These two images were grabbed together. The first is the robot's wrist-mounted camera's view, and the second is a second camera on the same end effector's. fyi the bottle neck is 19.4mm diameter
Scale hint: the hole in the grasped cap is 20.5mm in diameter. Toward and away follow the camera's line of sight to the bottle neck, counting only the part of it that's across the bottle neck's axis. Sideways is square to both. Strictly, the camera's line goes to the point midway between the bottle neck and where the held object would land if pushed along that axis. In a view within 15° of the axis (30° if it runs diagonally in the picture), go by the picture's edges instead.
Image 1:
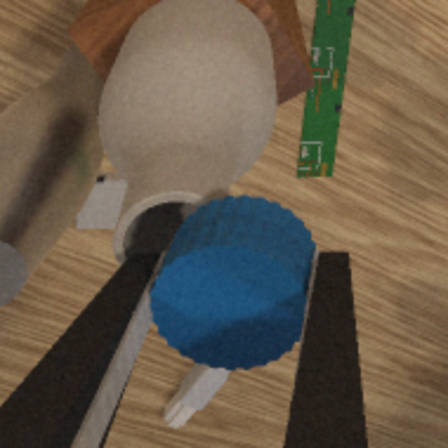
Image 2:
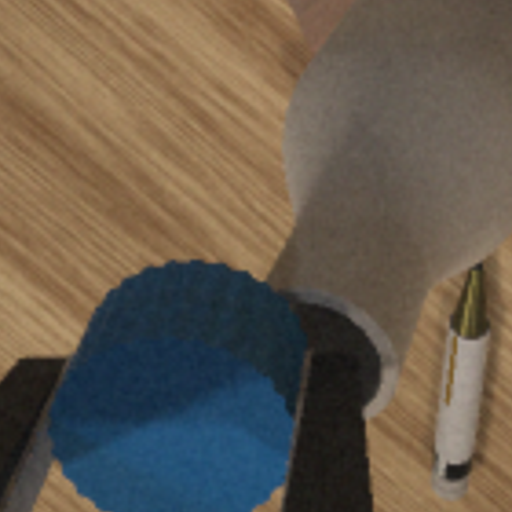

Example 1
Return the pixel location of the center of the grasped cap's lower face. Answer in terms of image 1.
(245, 254)
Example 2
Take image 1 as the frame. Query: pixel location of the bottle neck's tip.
(171, 240)
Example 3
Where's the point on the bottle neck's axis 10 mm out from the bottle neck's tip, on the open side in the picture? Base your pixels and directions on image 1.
(164, 285)
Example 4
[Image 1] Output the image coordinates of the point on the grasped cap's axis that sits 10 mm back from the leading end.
(231, 303)
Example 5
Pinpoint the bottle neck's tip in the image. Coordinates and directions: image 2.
(316, 359)
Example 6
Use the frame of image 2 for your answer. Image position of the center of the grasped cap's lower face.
(197, 353)
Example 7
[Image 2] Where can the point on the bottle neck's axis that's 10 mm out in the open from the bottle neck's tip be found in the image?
(284, 433)
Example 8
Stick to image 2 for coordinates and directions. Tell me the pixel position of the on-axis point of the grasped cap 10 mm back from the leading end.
(175, 428)
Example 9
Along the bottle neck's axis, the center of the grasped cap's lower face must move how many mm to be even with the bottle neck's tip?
4 mm
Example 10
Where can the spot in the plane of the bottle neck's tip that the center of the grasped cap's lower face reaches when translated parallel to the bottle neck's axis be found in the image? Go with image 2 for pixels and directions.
(214, 325)
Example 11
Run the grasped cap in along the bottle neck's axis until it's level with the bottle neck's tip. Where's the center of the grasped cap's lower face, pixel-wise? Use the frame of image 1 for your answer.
(245, 237)
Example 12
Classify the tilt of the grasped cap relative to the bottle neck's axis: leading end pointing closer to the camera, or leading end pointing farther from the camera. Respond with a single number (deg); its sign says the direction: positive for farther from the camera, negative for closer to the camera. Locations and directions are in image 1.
-3
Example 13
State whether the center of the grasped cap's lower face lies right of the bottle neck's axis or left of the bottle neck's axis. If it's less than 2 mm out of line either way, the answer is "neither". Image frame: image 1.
right
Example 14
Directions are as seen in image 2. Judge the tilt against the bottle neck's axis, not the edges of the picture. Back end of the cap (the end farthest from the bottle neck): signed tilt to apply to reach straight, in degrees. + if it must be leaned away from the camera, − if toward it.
7°
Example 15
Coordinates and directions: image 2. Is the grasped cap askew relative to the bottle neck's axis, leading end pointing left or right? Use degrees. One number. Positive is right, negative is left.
-12
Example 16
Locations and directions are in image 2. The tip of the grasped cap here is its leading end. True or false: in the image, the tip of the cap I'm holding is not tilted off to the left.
False
